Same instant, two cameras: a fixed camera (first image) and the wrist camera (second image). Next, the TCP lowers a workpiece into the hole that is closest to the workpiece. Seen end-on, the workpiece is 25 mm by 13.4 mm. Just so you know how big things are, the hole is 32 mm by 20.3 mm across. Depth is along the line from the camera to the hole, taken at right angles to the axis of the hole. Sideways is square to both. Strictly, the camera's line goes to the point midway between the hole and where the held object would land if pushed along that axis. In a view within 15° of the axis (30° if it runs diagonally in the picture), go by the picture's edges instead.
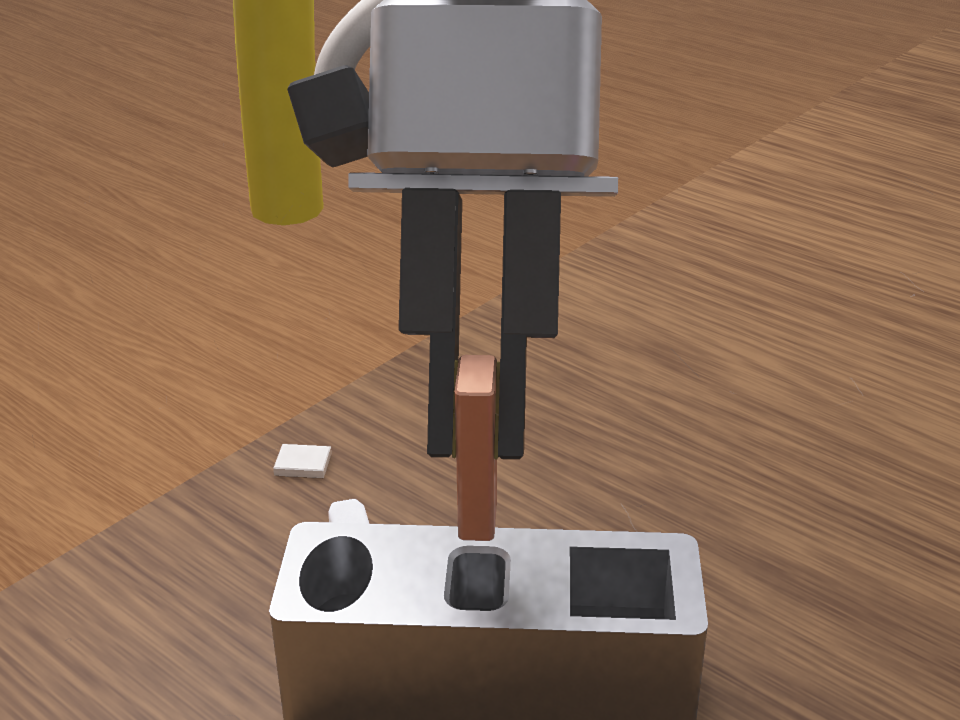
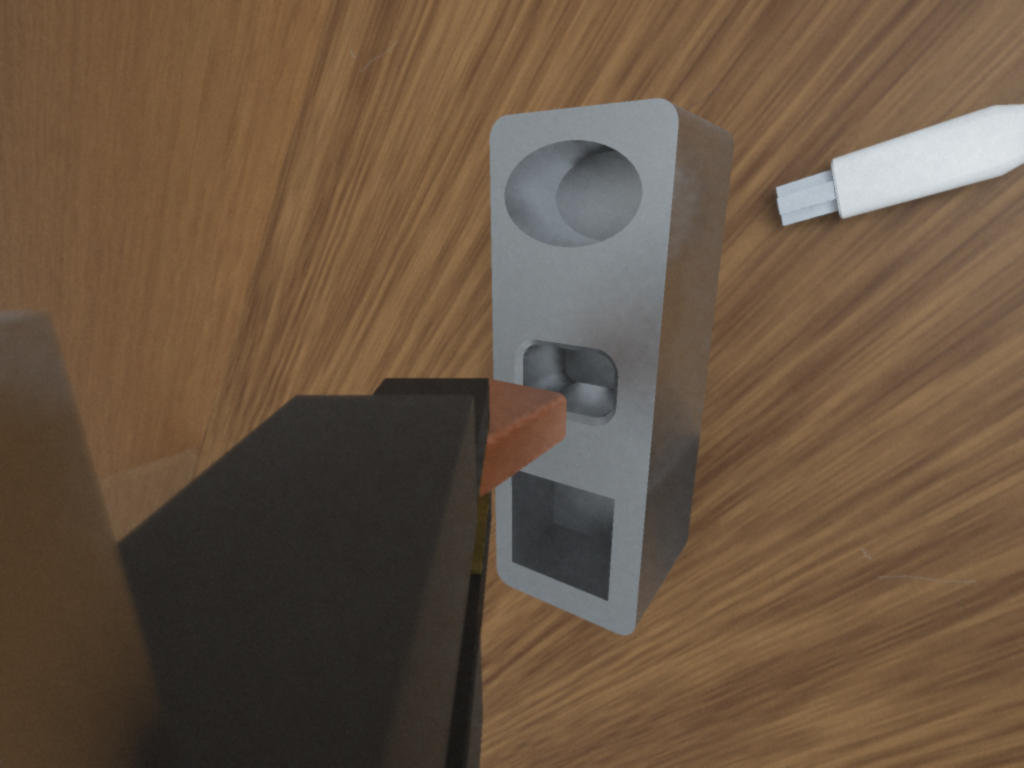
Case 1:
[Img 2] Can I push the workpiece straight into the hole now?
Yes. It's lined up and straight, so guide it straight in.
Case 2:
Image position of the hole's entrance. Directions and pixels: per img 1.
(477,577)
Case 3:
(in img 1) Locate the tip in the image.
(477,520)
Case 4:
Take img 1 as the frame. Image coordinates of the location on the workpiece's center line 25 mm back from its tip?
(477,466)
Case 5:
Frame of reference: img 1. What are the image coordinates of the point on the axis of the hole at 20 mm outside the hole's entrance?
(477,536)
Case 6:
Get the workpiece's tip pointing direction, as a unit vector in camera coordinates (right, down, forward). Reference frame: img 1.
[0.01, 0.84, 0.54]
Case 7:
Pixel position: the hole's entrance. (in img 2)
(563,382)
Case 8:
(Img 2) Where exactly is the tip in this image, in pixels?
(526,408)
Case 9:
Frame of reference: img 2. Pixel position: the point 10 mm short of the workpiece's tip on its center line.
(505,420)
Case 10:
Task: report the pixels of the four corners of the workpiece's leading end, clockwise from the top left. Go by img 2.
(490,380), (565,395), (564,438), (491,420)
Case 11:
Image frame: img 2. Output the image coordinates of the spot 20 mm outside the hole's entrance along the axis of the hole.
(528,400)
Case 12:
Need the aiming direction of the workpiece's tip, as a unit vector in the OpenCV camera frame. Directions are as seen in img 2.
[0.55, -0.27, 0.79]
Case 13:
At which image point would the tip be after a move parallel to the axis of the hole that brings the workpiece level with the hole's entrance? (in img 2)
(571,383)
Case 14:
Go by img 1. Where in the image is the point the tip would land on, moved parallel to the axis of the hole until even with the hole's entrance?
(478,572)
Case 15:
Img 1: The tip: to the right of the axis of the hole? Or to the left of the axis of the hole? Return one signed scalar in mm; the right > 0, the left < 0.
0
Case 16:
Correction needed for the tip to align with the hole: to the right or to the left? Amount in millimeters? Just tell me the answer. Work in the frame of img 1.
0 mm
